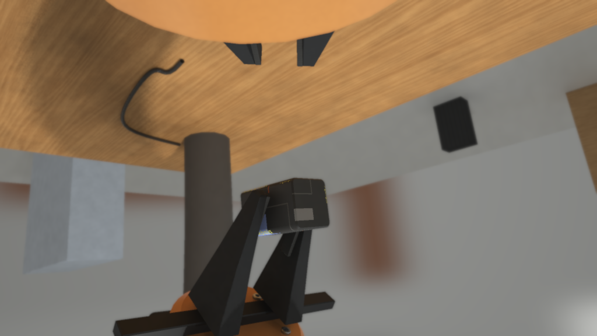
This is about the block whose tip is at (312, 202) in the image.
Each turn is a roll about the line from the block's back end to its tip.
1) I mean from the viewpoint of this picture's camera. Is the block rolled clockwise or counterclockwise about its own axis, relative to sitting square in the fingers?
counterclockwise
